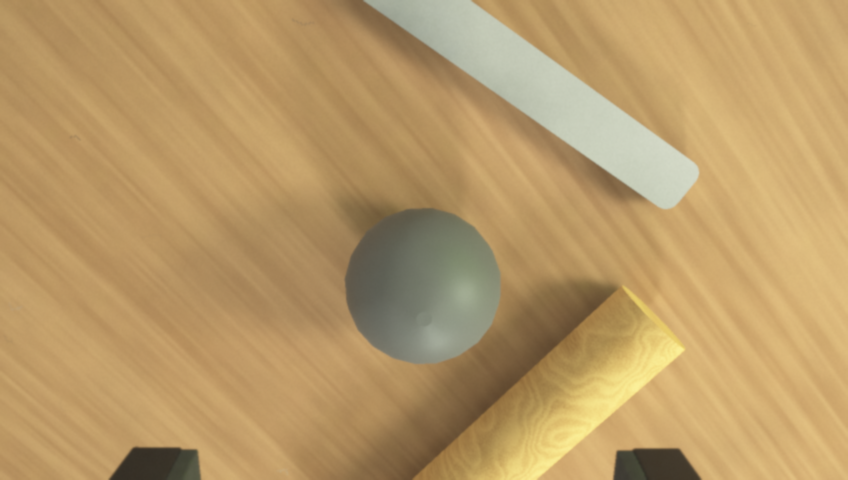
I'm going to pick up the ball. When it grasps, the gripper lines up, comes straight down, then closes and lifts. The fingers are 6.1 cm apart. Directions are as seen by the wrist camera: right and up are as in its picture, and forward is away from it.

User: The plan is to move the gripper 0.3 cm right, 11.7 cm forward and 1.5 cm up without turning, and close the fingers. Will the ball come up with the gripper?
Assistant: Yes

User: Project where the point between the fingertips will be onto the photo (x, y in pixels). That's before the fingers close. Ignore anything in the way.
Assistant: (424, 304)

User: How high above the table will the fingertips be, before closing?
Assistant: 3.1 cm
